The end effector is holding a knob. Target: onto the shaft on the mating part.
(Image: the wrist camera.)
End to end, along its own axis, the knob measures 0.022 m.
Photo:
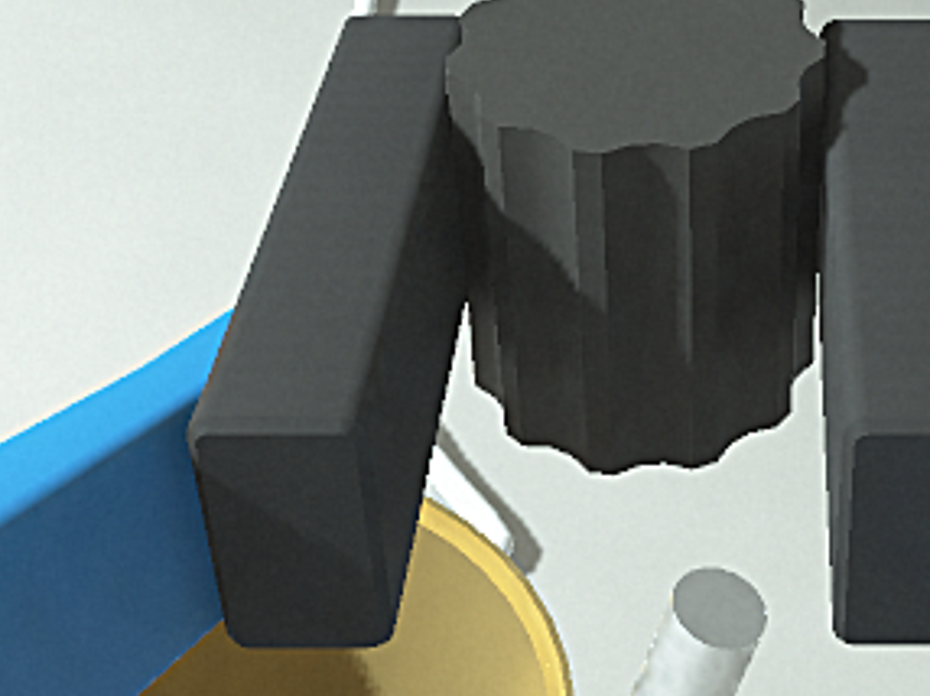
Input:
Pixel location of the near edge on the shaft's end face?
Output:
(707, 645)
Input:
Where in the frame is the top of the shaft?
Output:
(719, 607)
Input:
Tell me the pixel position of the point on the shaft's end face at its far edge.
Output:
(731, 572)
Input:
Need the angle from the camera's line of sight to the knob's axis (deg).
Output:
48 deg
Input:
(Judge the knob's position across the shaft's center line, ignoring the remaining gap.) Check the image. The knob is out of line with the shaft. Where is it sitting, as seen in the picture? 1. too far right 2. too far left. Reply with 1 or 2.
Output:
2
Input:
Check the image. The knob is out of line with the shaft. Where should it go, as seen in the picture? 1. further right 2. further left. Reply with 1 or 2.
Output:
1
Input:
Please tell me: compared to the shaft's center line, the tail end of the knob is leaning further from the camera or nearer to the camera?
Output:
nearer
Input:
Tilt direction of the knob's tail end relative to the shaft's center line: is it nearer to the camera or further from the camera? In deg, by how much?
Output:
nearer, 5 deg
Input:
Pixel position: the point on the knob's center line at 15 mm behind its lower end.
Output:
(639, 151)
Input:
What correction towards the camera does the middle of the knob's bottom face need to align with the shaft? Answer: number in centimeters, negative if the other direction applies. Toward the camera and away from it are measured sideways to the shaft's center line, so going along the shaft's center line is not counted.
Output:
0.1
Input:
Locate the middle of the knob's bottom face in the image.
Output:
(645, 349)
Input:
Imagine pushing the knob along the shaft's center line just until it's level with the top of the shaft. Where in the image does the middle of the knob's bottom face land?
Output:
(575, 540)
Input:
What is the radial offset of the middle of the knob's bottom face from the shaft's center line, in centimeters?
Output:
1.0 cm
